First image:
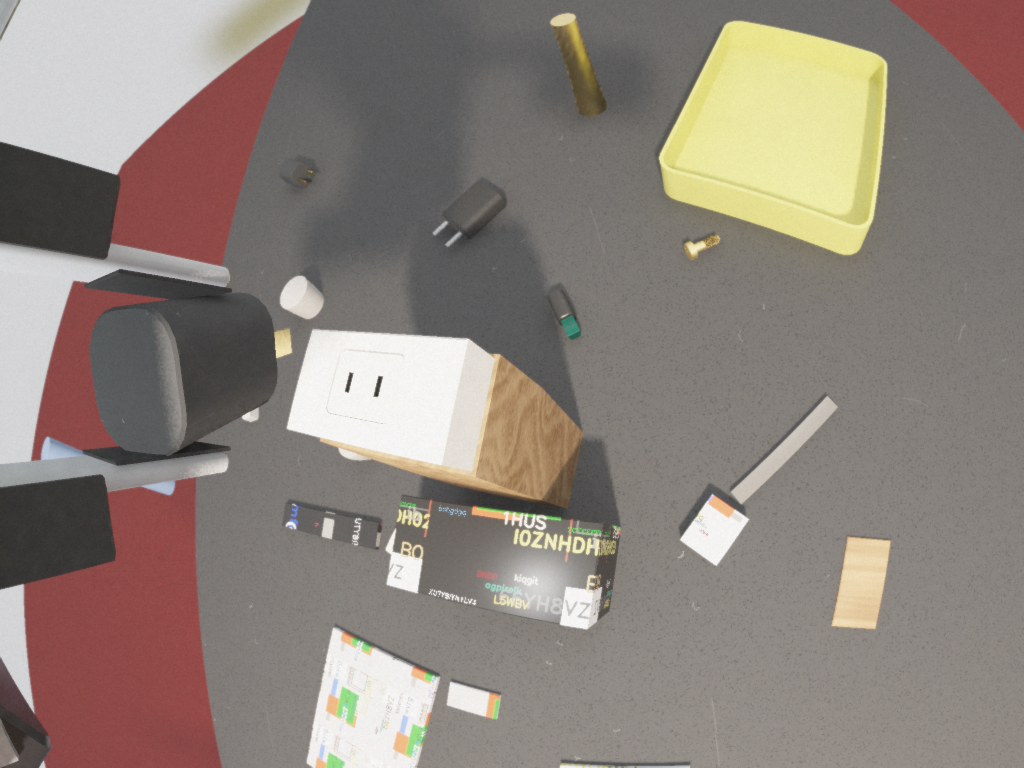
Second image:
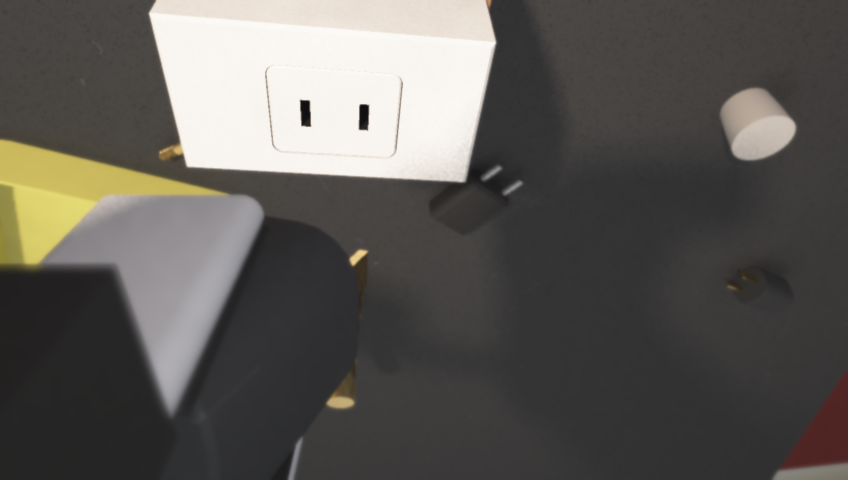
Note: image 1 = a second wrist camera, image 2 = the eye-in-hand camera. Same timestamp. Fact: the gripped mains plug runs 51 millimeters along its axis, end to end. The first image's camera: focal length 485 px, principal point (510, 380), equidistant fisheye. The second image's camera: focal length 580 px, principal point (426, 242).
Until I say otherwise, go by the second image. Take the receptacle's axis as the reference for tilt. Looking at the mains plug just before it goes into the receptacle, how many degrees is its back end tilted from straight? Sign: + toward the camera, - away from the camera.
+24°

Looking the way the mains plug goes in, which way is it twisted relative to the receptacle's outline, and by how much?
Counterclockwise, 6°

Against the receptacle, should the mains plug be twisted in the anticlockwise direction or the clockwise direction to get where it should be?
clockwise

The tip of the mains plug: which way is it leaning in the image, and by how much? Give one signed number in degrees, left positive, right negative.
-23°

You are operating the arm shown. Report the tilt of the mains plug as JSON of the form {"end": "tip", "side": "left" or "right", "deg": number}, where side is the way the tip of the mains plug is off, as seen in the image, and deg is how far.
{"end": "tip", "side": "right", "deg": 23}

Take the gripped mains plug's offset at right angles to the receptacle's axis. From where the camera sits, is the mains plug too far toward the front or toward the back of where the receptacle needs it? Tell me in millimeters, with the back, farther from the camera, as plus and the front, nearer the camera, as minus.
+1.0 mm

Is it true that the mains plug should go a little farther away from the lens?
No

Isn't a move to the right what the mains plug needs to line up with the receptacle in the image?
No

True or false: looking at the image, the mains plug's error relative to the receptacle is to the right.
True

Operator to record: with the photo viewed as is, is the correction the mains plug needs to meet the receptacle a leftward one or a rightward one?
Leftward
